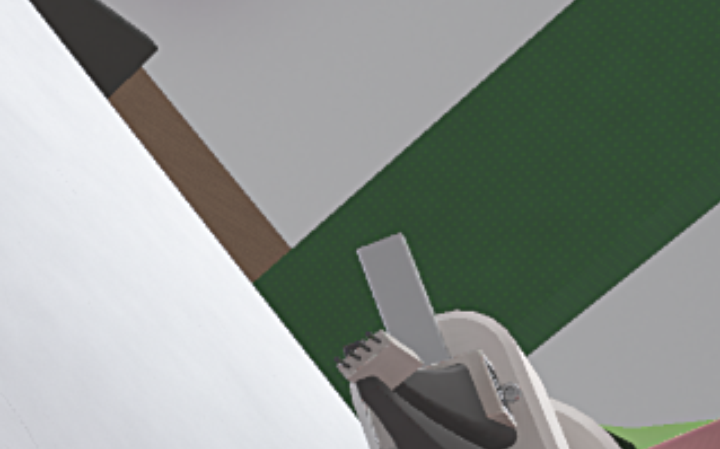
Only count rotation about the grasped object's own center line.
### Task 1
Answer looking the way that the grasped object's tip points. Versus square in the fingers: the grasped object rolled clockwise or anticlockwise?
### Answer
Clockwise
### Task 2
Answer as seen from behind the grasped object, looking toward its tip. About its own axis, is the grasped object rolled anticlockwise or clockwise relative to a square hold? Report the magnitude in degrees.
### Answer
19 deg clockwise
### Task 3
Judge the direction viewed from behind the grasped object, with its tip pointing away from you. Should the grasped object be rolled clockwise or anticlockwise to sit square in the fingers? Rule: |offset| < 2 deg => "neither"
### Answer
Anticlockwise
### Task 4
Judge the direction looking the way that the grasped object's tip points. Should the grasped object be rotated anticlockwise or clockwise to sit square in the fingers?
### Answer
Anticlockwise
